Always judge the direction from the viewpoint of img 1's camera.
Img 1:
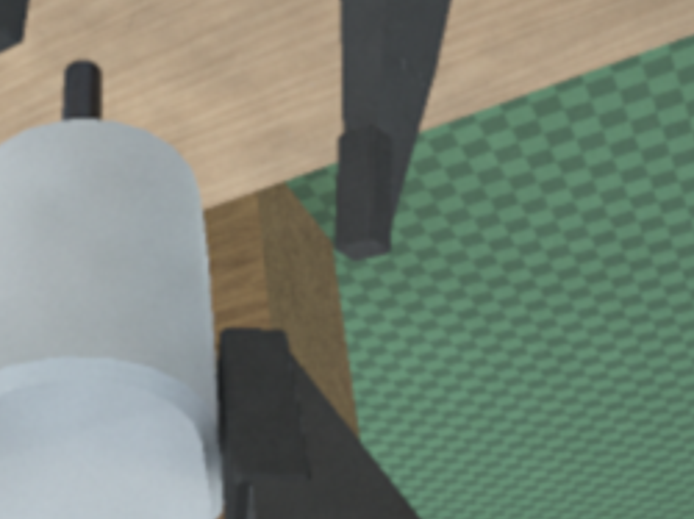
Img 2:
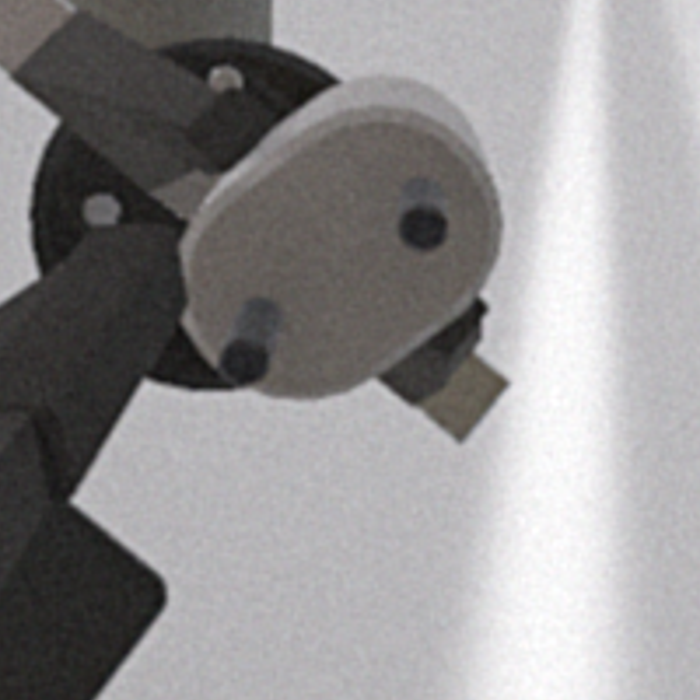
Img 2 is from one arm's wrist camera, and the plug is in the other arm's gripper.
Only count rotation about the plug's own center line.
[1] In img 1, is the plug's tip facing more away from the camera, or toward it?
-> Away
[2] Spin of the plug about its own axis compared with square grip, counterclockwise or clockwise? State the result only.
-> Counterclockwise
